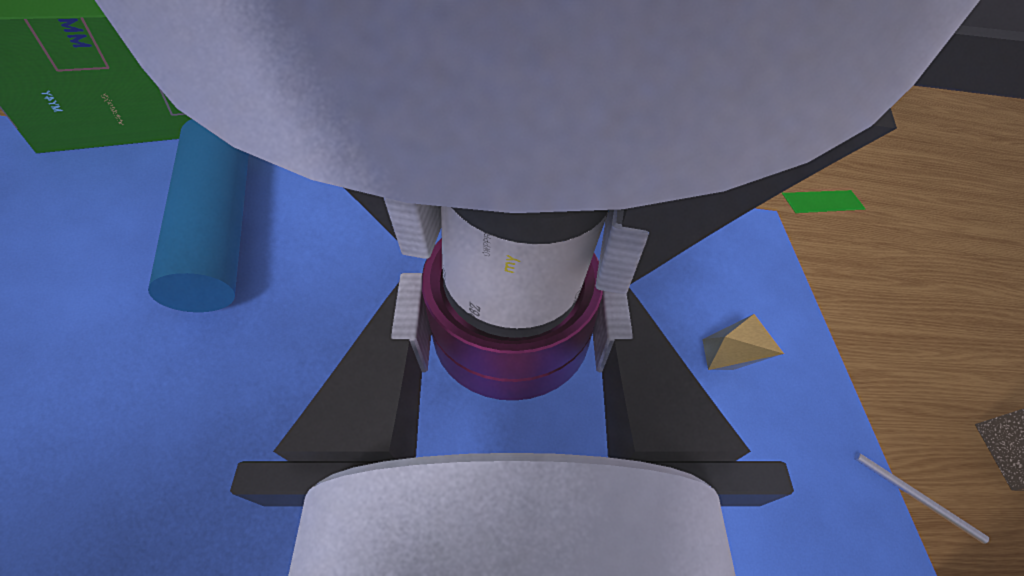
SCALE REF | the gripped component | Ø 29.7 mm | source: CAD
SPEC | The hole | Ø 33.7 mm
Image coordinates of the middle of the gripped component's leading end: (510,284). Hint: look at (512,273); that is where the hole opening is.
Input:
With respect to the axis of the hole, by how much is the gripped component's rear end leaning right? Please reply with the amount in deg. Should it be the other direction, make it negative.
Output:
+5
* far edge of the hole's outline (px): (513,221)
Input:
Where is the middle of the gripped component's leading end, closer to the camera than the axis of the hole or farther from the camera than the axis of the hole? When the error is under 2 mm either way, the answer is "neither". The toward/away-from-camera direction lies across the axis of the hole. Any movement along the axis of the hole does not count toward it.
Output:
closer
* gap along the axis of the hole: 1.3 mm
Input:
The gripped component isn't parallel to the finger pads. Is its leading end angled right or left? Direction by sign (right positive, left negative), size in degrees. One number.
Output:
-5
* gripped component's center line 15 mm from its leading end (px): (517,239)
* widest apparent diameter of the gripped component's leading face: 115 px
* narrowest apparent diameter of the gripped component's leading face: 92 px
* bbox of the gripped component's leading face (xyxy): [452, 241, 567, 333]
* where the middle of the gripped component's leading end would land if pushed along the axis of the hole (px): (510,287)
